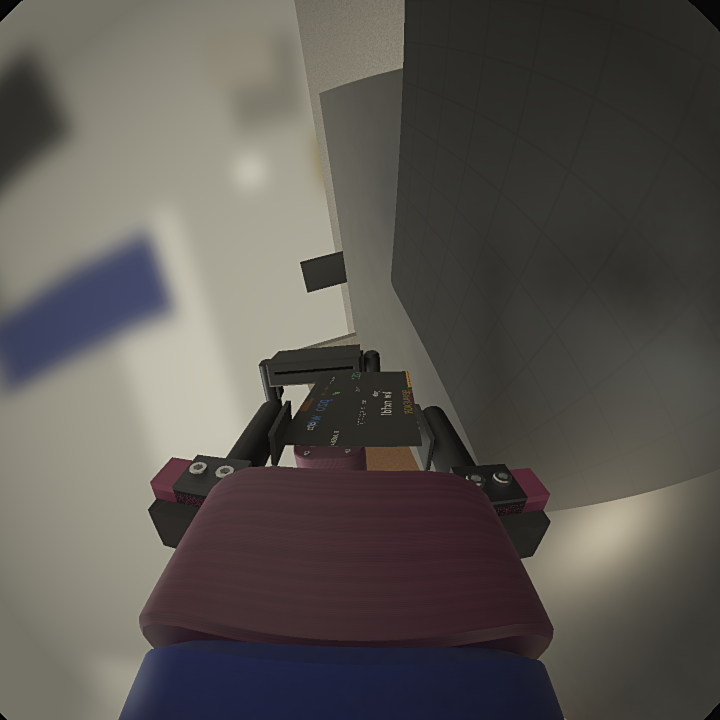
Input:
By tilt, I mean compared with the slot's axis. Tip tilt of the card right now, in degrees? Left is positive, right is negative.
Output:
-5.5°
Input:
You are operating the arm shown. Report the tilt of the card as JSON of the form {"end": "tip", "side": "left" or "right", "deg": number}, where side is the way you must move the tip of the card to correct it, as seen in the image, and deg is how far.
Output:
{"end": "tip", "side": "left", "deg": 5.5}
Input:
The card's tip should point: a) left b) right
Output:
a
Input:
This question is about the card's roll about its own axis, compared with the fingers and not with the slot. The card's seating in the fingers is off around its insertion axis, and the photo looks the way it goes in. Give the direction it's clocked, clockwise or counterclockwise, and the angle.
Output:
counterclockwise, 5.0°
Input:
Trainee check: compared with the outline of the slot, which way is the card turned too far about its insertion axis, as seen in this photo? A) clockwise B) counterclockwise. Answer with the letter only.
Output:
A
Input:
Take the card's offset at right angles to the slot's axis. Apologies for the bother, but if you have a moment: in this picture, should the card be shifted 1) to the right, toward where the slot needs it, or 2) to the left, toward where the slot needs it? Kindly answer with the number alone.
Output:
2
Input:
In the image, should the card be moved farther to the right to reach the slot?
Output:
No
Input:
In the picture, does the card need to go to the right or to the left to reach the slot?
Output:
It needs to go to the left.
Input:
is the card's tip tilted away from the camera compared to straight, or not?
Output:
no
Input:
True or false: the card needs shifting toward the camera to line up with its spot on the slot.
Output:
False
